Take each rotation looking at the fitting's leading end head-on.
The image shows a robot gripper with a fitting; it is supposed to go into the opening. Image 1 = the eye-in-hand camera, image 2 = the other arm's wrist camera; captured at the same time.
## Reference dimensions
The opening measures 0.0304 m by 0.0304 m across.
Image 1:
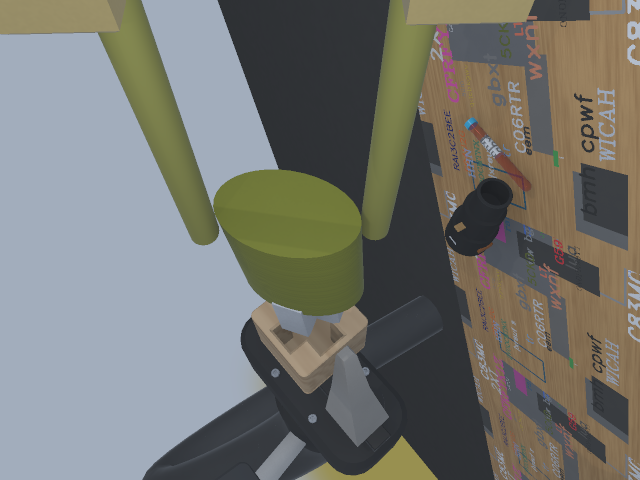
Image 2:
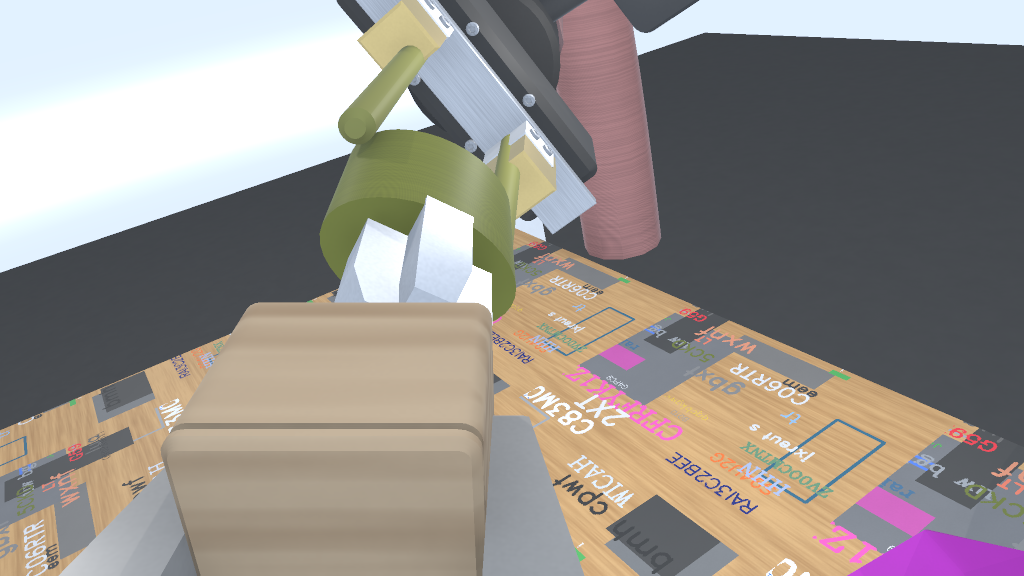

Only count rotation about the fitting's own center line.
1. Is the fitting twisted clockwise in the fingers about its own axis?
no
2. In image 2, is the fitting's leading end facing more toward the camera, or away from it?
toward
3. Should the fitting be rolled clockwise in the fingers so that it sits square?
yes
